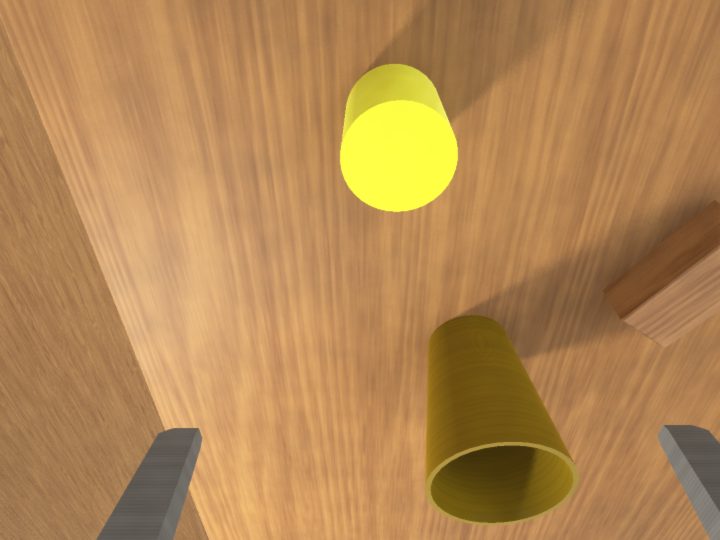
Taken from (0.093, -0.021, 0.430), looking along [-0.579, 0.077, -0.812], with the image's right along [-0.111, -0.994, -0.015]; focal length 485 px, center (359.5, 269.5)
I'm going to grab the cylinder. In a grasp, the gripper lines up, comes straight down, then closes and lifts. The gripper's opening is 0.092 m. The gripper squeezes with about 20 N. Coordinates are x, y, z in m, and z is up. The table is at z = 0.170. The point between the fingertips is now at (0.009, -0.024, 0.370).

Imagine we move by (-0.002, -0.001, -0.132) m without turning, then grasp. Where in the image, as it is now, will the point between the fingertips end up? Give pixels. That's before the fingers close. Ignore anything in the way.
(398, 169)

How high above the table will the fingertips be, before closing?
0.068 m

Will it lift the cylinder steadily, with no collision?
No
